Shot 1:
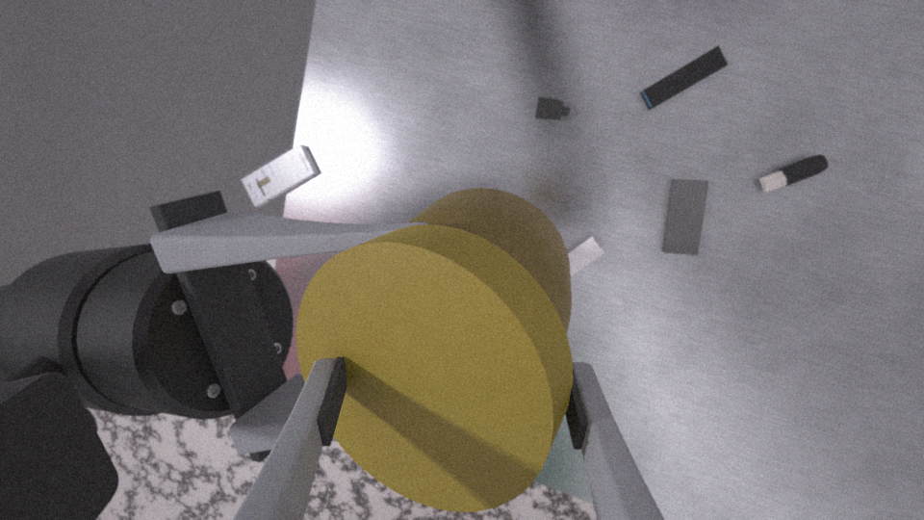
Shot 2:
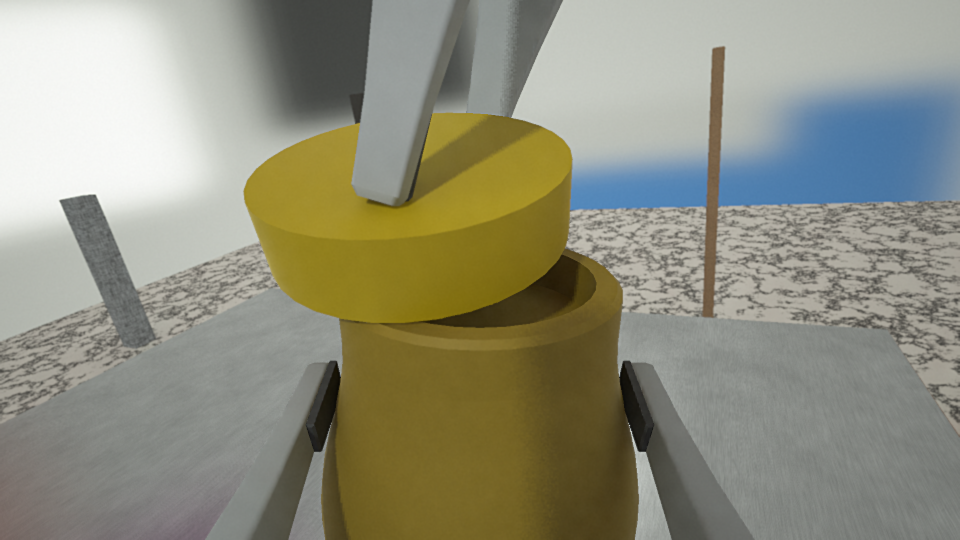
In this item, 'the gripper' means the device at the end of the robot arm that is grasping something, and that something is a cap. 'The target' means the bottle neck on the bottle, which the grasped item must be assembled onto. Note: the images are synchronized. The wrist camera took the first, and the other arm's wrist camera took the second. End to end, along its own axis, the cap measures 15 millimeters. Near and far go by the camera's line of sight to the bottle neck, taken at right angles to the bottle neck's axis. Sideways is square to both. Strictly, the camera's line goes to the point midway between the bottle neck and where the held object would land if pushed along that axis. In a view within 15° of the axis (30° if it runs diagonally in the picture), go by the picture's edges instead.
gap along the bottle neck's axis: 7.2 mm
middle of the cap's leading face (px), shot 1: [443, 350]
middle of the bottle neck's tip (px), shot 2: [479, 275]
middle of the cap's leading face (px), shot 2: [422, 229]
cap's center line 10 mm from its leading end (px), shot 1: [420, 373]
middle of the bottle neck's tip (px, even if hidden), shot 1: [434, 378]
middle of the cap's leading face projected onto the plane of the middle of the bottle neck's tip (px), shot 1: [450, 335]
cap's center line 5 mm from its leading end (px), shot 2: [418, 206]
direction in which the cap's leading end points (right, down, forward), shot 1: [0.44, -0.28, 0.85]
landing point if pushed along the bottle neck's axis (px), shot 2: [423, 263]
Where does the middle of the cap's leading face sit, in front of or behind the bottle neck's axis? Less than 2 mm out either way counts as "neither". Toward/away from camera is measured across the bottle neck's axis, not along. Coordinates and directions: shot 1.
in front
